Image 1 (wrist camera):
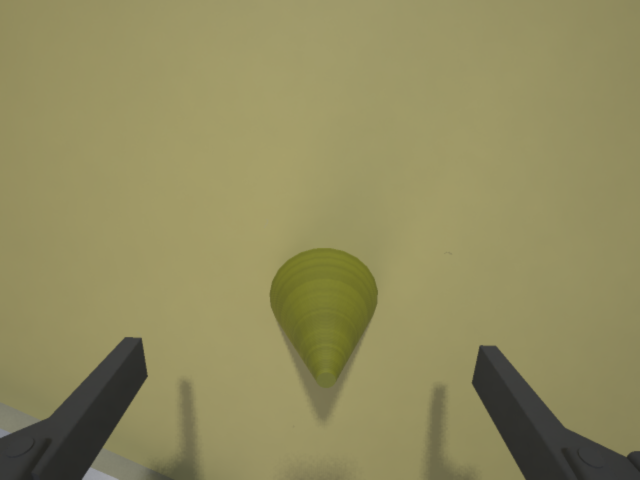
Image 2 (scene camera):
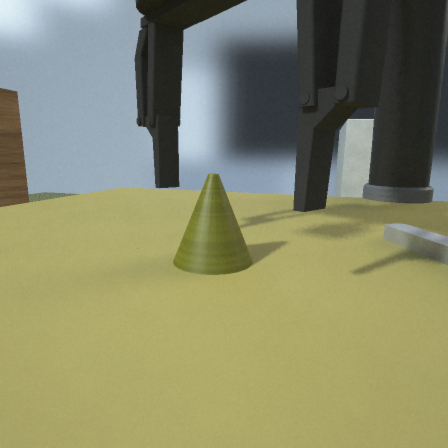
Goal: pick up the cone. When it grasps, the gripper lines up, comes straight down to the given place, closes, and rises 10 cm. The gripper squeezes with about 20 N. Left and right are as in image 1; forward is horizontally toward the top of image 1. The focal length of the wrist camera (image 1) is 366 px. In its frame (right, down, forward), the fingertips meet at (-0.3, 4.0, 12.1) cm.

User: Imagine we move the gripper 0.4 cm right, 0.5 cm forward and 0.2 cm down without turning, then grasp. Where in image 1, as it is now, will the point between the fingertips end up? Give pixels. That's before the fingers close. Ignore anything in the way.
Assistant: (322, 345)

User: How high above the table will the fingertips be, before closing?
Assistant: 3.6 cm

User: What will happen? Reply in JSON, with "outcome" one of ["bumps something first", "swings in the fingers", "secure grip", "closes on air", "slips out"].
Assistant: {"outcome": "secure grip"}

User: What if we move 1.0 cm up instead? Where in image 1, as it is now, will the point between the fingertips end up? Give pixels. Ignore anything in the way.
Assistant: (310, 382)
